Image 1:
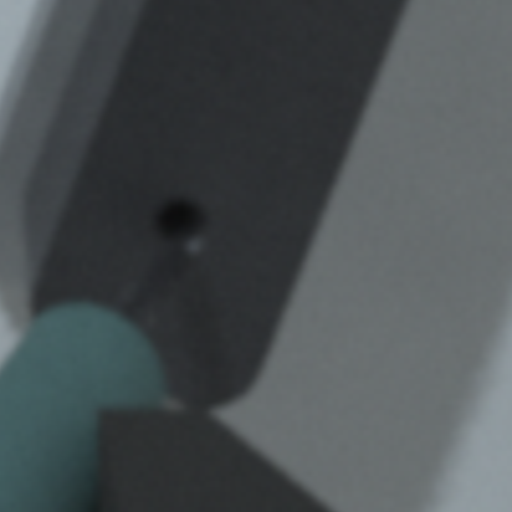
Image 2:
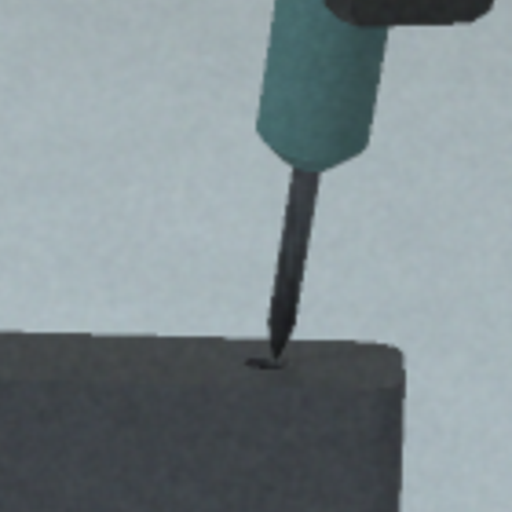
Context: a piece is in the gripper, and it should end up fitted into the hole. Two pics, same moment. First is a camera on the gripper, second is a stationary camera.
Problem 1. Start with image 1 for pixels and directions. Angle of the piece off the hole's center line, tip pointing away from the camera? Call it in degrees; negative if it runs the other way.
+5.8
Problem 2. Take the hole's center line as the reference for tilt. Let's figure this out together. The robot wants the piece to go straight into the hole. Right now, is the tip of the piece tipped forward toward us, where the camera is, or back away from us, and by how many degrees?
Back away from us, 5.8 degrees.
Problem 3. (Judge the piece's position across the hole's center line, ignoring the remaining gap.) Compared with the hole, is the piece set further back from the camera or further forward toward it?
Further back
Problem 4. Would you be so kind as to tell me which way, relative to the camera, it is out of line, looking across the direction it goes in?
Away from the camera
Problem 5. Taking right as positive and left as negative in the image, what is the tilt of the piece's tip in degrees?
19.6°
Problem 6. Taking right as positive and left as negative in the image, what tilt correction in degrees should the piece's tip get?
-19.6°
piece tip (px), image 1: (183, 237)
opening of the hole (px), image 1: (180, 225)
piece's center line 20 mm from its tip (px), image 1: (88, 385)
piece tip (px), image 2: (275, 359)
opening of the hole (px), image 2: (267, 363)
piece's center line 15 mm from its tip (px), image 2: (303, 190)
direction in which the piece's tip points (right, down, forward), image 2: [-0.12, 0.80, 0.59]
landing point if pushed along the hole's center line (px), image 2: (275, 362)
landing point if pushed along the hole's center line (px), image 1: (182, 236)
